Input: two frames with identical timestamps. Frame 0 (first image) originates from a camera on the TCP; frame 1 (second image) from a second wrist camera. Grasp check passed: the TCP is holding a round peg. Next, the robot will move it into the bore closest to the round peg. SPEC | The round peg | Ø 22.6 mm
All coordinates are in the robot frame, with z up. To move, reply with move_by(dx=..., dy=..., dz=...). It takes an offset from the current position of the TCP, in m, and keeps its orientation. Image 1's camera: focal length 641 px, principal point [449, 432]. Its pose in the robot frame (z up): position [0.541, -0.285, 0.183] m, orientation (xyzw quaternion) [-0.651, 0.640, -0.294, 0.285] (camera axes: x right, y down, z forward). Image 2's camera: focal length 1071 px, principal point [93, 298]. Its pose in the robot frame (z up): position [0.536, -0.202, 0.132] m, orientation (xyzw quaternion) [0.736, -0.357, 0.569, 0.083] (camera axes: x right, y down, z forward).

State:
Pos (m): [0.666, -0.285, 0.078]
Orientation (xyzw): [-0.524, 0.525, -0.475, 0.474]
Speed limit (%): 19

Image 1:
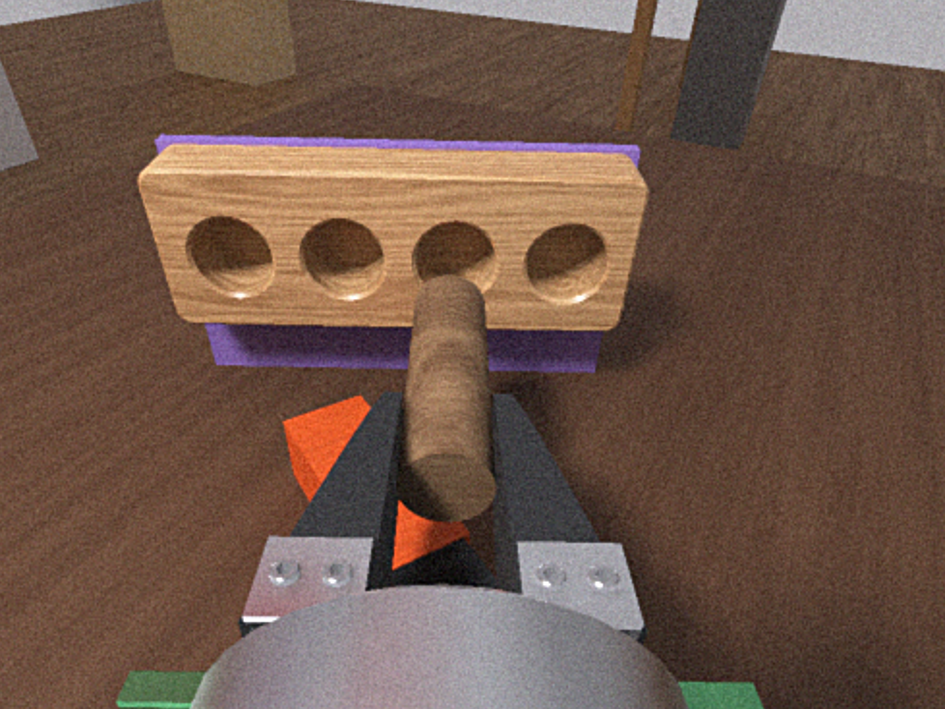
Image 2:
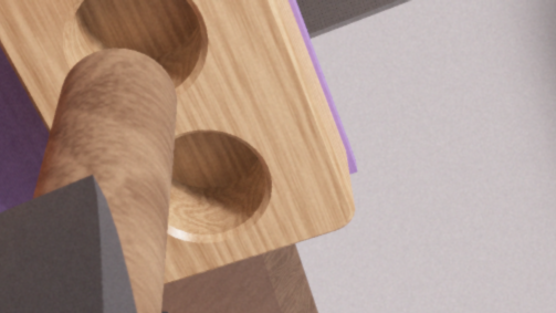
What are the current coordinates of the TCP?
[0.666, -0.285, 0.078]
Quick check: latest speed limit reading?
19%
